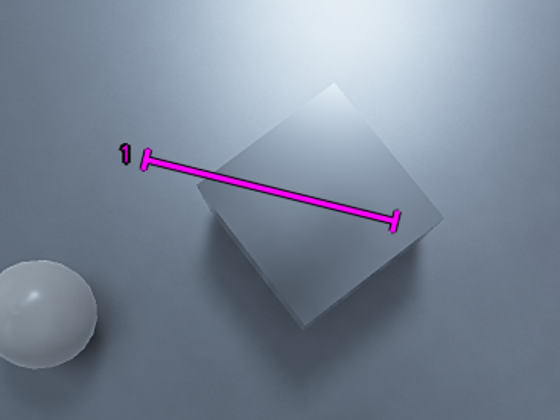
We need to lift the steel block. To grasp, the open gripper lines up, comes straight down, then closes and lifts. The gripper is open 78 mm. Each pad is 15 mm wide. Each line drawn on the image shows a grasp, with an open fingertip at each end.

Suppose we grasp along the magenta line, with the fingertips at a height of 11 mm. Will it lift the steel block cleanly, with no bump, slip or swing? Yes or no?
No
